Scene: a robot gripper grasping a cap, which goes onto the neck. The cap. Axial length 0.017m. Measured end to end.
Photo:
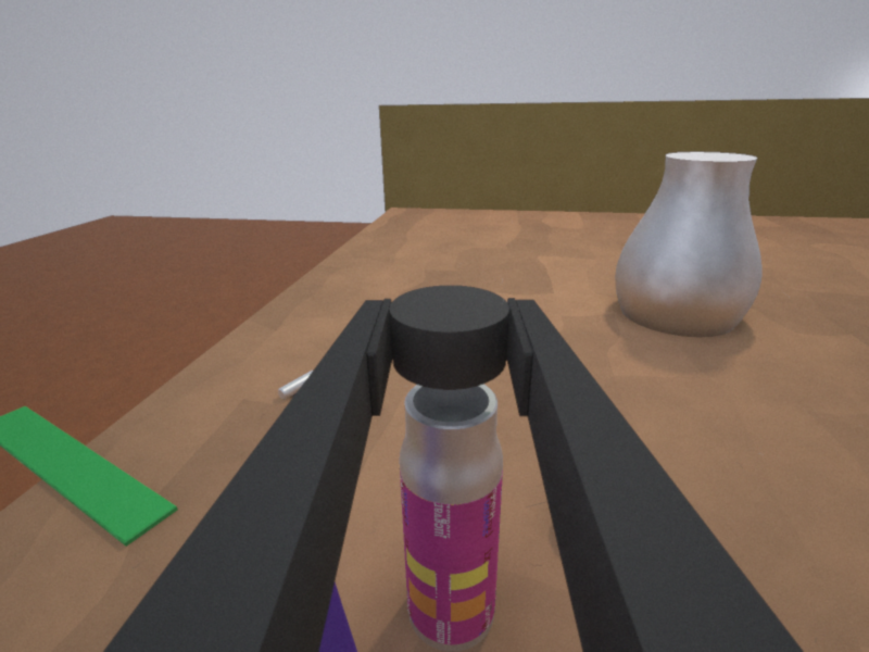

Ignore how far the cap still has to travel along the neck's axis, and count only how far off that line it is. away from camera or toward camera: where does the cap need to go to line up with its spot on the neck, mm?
toward camera, 2 mm
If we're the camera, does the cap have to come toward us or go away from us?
toward us
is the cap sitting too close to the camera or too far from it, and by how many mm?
too far from the camera, 2 mm
